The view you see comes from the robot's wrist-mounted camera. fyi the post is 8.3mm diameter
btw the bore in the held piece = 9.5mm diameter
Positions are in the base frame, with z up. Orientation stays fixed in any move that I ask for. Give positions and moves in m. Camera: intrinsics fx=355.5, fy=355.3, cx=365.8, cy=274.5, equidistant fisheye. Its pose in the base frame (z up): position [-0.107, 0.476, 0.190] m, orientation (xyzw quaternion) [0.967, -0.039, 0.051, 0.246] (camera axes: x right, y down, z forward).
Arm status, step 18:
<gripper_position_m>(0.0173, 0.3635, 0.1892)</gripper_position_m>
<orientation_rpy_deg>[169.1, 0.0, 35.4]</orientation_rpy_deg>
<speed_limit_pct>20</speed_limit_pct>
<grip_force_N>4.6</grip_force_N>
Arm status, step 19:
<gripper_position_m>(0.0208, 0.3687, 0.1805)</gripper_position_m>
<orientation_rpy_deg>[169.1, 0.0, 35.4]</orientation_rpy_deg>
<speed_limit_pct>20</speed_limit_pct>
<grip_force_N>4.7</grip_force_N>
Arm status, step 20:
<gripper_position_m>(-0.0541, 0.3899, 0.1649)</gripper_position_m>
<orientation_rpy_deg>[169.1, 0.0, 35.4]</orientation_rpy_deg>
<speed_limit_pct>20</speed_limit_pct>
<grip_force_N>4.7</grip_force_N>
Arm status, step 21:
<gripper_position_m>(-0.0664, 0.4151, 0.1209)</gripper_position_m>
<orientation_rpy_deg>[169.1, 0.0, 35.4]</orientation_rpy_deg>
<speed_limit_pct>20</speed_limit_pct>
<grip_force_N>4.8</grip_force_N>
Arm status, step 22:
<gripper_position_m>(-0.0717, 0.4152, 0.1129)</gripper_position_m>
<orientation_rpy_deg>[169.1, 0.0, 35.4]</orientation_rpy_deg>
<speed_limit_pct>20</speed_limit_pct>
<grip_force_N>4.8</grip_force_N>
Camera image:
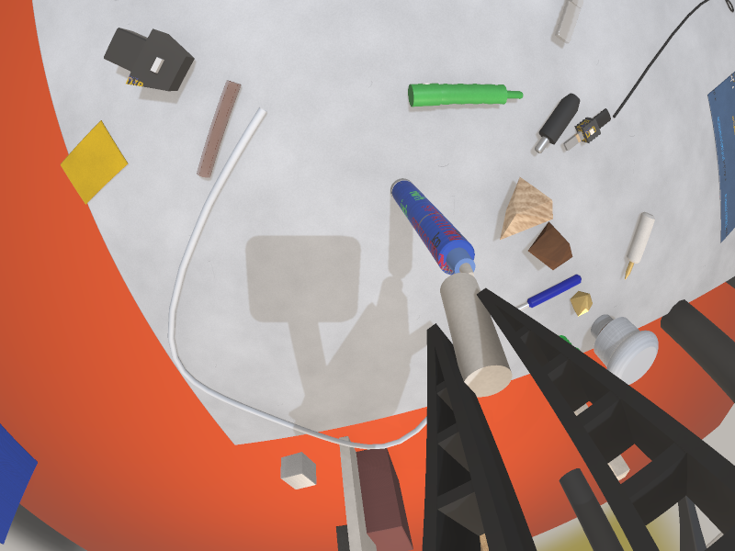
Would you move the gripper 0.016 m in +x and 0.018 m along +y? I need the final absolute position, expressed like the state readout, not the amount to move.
(-0.0557, 0.4332, 0.1129)
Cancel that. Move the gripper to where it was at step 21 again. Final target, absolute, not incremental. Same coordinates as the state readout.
(-0.0664, 0.4151, 0.1209)
